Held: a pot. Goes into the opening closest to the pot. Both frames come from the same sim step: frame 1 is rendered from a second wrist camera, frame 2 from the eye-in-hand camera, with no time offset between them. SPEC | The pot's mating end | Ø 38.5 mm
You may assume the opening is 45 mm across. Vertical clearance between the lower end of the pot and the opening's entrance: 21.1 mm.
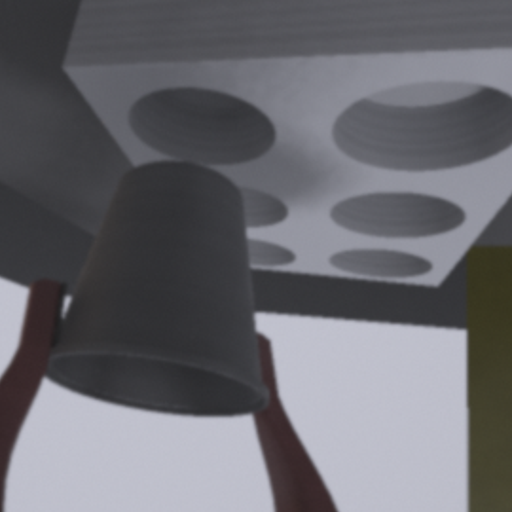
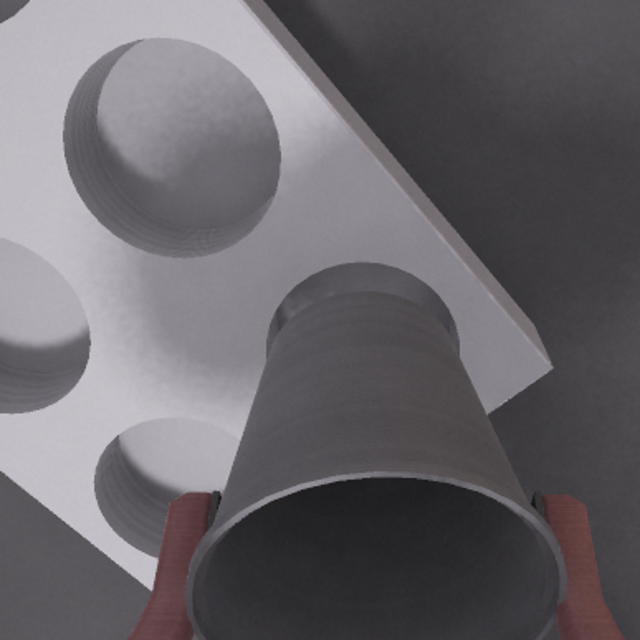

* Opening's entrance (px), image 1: (200, 131)
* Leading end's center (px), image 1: (179, 200)
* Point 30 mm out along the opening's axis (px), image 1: (183, 223)
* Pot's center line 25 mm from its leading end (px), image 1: (168, 274)
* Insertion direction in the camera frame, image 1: [0.19, -0.93, 0.31]
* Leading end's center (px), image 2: (362, 370)
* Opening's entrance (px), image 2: (362, 354)
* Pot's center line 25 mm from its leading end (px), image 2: (367, 456)
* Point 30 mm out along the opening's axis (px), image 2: (361, 419)
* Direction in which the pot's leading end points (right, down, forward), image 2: [-0.04, -0.62, 0.79]
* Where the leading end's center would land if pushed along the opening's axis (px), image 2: (363, 329)
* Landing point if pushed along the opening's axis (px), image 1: (190, 139)
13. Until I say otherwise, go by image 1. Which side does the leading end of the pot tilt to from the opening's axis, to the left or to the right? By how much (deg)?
2° left
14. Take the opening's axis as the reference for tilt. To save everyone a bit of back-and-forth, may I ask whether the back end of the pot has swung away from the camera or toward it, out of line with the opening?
Toward
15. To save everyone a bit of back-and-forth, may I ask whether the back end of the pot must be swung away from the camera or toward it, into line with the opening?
Away
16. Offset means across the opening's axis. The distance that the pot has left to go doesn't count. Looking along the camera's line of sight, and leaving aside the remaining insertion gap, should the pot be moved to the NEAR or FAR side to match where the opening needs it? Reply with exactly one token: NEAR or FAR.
NEAR
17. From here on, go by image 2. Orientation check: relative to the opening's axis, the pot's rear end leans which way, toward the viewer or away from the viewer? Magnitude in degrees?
12° away
